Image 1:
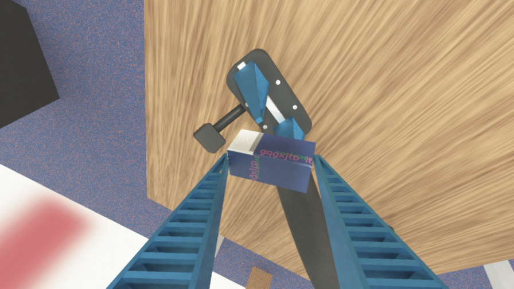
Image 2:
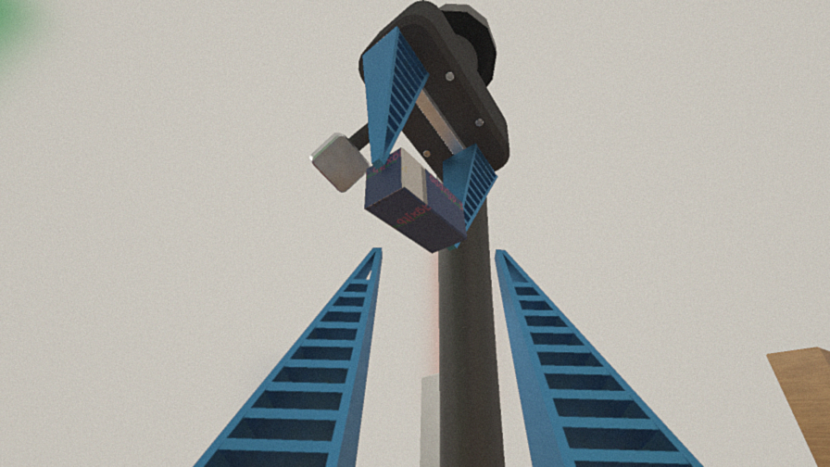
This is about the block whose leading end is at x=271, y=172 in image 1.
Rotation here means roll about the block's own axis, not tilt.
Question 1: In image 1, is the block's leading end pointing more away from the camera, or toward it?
Away
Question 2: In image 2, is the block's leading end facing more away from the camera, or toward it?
Toward
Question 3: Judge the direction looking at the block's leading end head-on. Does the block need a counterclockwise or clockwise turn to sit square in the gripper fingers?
Clockwise
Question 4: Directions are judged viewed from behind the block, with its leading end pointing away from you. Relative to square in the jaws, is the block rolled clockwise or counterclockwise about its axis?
Clockwise
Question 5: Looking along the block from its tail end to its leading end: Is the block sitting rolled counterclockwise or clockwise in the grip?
Clockwise
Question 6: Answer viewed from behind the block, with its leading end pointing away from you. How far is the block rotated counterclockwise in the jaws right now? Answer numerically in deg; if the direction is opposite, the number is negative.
-16.6
